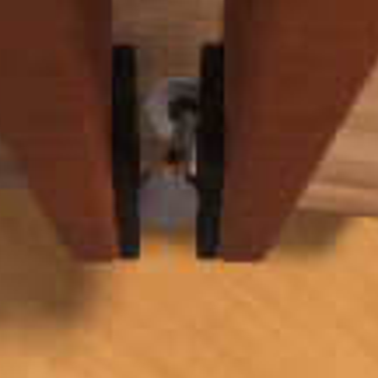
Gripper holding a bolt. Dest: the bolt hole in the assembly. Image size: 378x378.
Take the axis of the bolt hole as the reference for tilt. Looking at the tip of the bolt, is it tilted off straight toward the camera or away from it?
Toward
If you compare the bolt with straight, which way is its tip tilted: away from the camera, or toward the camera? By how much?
Toward the camera, 3 degrees
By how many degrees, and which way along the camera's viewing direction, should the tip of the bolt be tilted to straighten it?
3° away from the camera
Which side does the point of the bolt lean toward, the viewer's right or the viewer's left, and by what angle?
The viewer's right, 6°
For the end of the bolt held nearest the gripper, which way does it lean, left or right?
left
